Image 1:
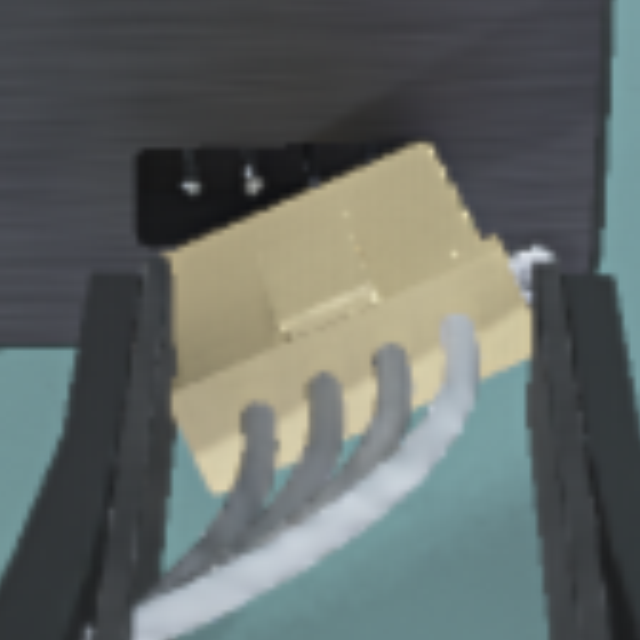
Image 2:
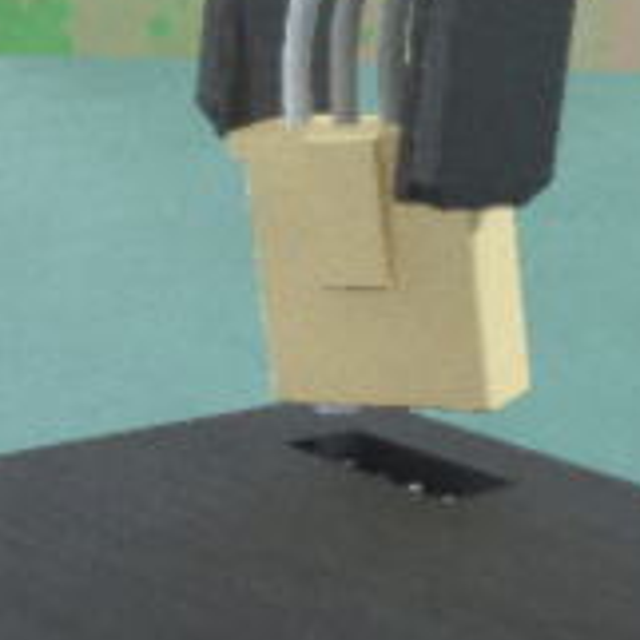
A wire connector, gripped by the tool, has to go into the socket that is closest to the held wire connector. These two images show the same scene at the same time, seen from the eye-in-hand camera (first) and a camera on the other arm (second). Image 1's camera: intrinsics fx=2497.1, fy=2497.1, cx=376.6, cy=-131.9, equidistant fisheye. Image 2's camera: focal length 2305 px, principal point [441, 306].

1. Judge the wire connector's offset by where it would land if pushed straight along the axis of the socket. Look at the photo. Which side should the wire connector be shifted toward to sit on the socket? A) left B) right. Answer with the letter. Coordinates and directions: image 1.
A
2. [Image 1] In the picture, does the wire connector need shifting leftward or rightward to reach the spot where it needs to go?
It needs shifting leftward.
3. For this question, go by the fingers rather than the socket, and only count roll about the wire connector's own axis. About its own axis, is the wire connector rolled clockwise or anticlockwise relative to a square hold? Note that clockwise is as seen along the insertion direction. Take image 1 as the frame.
anticlockwise
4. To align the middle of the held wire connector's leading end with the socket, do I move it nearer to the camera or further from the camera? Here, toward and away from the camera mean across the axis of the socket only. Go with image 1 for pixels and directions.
nearer
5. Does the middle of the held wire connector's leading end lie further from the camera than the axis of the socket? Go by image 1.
yes
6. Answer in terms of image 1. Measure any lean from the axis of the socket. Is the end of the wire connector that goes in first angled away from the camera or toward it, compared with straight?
away
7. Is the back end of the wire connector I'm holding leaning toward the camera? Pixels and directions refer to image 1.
Yes.
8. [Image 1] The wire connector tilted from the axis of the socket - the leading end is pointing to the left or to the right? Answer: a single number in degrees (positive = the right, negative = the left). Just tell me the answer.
-4
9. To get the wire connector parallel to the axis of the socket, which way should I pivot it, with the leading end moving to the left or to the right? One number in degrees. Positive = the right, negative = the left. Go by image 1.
4
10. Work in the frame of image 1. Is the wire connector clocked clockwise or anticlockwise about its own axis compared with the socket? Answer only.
anticlockwise
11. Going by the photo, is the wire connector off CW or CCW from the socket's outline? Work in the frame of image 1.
It's off 22° CCW.
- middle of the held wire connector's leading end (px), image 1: [308, 241]
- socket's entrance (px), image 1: [286, 194]
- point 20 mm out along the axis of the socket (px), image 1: [310, 338]
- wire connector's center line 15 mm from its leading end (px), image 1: [341, 330]
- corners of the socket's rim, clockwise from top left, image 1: [132, 149], [438, 138], [436, 236], [136, 247]
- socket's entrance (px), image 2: [397, 463]
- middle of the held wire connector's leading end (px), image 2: [400, 396]
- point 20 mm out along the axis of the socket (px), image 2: [398, 208]
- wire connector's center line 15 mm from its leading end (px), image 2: [379, 207]
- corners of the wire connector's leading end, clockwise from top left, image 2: [270, 403], [315, 379], [533, 389], [493, 414]
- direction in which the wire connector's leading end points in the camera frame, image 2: [0.10, 0.97, 0.23]
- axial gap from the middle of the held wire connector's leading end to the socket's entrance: 5 mm
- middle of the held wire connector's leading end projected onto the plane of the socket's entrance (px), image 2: [400, 457]
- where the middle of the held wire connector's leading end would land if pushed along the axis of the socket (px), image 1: [302, 208]
